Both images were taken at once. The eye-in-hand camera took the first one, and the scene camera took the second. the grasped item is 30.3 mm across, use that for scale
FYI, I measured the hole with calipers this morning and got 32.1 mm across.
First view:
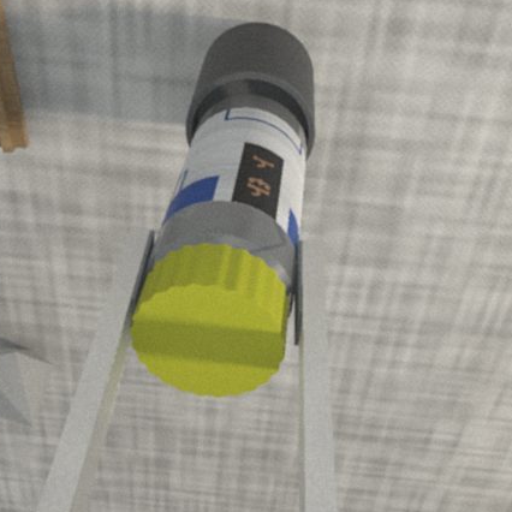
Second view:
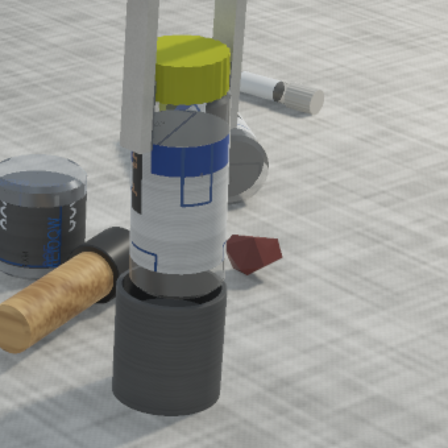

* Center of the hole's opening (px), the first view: [250, 134]
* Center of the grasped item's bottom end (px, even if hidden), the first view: [251, 143]
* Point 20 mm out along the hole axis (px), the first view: [245, 171]
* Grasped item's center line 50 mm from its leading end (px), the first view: [226, 253]
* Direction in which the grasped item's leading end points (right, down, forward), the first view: [0.10, -0.59, 0.80]
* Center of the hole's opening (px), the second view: [171, 284]
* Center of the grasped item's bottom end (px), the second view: [176, 280]
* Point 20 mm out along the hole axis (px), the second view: [175, 227]
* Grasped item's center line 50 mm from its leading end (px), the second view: [180, 135]
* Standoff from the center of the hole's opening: 2 mm
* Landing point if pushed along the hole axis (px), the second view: [176, 286]
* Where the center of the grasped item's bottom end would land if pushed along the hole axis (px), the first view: [251, 139]

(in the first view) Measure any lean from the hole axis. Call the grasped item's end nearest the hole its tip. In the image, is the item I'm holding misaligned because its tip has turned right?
Yes

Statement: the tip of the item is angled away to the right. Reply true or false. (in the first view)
true

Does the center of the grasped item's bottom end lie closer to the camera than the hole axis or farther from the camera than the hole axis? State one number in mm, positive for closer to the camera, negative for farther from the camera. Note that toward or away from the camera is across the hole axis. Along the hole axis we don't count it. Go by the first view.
-2

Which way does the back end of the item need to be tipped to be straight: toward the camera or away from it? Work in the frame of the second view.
The back end needs to be tipped away from the camera.

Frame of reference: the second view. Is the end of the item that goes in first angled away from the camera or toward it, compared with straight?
away
